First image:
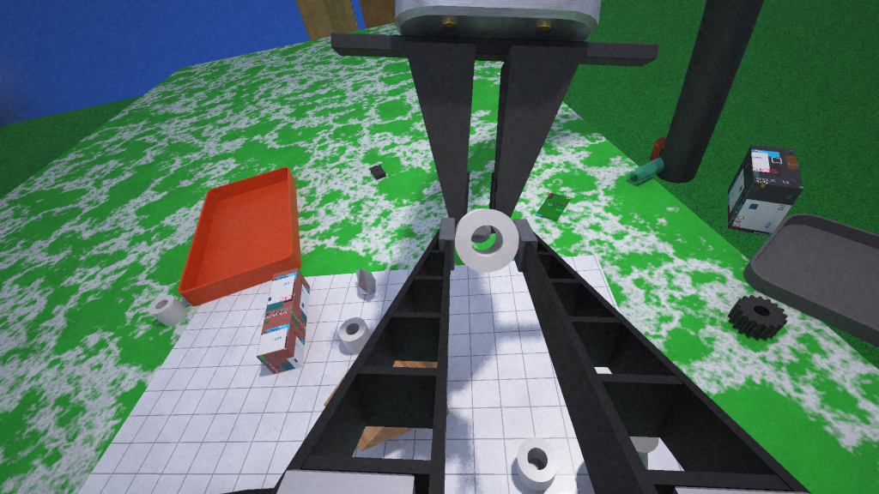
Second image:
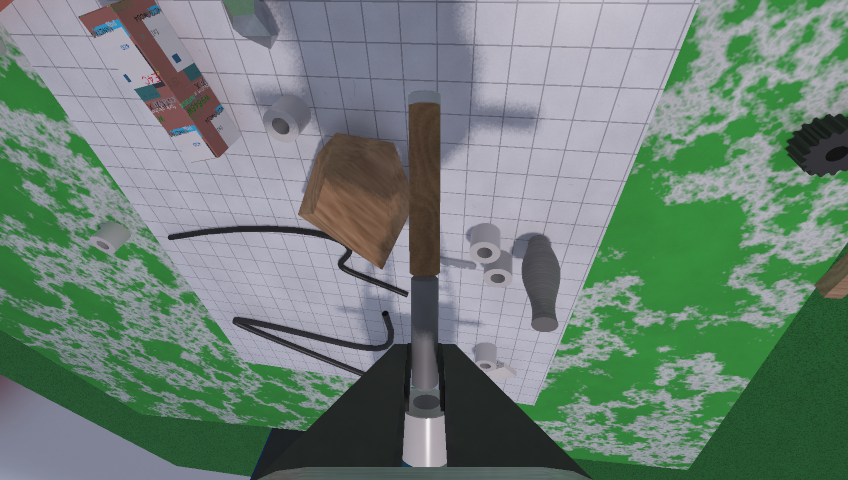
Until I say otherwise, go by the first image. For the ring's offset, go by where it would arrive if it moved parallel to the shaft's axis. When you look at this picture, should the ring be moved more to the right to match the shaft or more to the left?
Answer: left

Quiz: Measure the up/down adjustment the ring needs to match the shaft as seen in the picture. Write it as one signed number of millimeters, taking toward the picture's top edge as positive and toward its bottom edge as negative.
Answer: +1.6 mm

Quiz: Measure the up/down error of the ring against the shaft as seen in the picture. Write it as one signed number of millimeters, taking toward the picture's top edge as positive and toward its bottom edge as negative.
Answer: -1.6 mm
